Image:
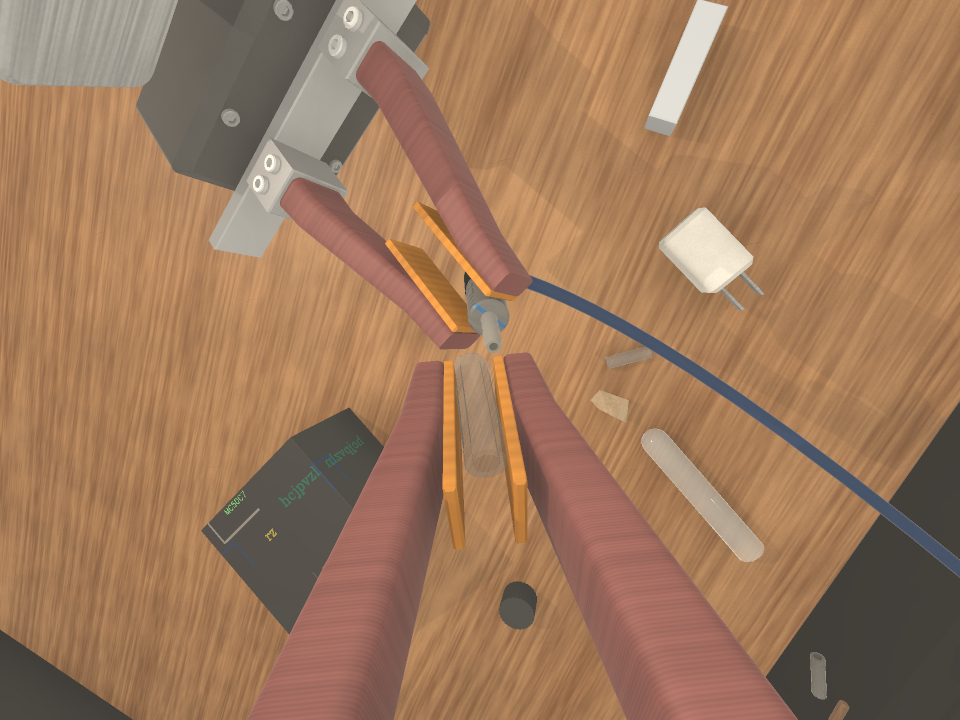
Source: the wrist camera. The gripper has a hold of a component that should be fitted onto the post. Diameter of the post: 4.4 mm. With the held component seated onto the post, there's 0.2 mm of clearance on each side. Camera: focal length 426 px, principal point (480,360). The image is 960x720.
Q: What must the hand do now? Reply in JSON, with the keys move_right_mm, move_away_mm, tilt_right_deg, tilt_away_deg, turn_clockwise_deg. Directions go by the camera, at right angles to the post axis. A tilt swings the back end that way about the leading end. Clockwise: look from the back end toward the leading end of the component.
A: {"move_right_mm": 5.9, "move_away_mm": -1.6, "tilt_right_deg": -3, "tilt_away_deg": -4, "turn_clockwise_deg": 0}

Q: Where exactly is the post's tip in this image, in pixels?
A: (493,346)

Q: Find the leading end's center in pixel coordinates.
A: (470,365)

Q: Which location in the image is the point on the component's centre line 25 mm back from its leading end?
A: (484,450)

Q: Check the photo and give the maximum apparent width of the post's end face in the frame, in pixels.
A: 15 px

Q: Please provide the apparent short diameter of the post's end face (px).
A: 12 px

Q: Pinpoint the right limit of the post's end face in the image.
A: (500,345)

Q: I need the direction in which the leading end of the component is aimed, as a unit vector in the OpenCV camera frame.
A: [-0.12, -0.61, 0.79]

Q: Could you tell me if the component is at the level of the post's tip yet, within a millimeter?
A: No

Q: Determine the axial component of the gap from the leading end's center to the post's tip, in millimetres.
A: 4.4 mm

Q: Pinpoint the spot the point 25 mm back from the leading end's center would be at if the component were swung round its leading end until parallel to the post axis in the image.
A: (476,444)

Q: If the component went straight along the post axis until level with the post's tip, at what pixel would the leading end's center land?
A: (469,355)

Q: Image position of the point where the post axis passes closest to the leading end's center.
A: (495,357)

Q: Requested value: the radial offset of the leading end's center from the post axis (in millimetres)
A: 6.1 mm
